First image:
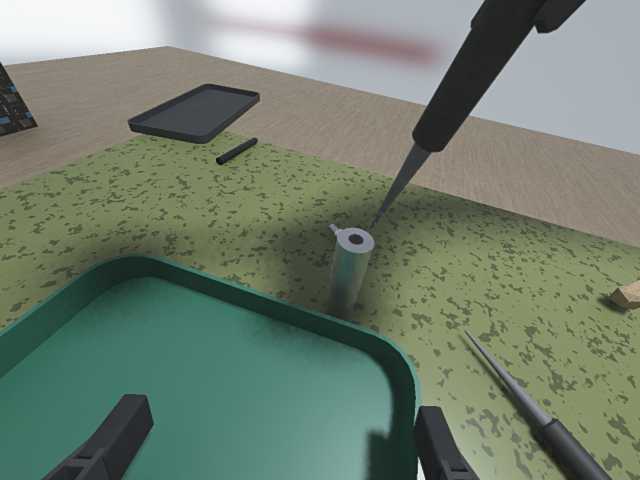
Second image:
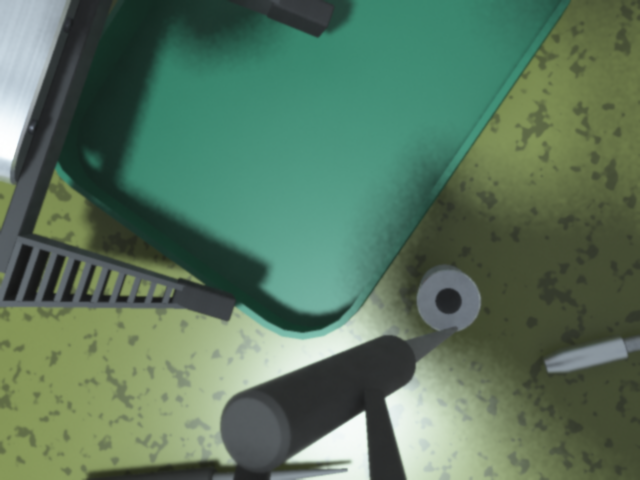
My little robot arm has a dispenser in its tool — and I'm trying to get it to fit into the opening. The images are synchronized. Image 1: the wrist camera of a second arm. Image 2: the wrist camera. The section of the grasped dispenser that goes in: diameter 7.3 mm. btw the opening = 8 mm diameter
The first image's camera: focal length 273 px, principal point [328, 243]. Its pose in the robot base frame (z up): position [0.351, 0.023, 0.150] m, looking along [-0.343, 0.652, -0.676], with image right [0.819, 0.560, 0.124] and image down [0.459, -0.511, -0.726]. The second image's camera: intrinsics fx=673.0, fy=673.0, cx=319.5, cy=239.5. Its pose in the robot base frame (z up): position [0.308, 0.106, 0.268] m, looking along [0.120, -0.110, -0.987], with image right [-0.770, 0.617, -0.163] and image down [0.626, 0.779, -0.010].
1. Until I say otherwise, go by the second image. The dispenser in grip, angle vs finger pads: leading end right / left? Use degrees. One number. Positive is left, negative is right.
-26

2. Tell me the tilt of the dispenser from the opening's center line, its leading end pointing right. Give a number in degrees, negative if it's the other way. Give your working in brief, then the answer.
Leading end at [455, 328]
50 mm back along its center line: [398, 357]
If it were straight, that would be at [463, 355]
The difference has a component of 65.4 px left
At about 4.46 px/mm, that's 65.4 / 4.46 = 14.7 mm
Its tail end leans asin(14.7 / 50) = 17° that way, so its leading end points right
=> 17

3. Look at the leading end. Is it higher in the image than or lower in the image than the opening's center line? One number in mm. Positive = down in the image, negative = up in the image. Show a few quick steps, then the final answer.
Leading end at [455, 328], opening at [448, 301]
Gap along the axis ≈ 4.6 mm
Pushed straight in, it lands at [455, 326]
Its miss has a component of 25.6 px down in the image
Scale that way ≈ 3.29 px/mm
Offset = 25.6 / 3.29 = 7.8 mm
=> 7.8

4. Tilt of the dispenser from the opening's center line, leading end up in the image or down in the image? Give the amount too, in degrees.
up, 1°
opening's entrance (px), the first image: [356, 239]
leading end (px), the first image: [370, 228]
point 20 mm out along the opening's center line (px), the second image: [450, 306]
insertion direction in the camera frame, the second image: [0.16, 0.01, 0.99]
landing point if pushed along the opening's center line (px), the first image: [368, 235]

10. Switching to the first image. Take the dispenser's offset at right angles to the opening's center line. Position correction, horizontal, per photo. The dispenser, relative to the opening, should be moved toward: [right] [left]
Left

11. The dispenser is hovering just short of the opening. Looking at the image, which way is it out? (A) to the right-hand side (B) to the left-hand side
A
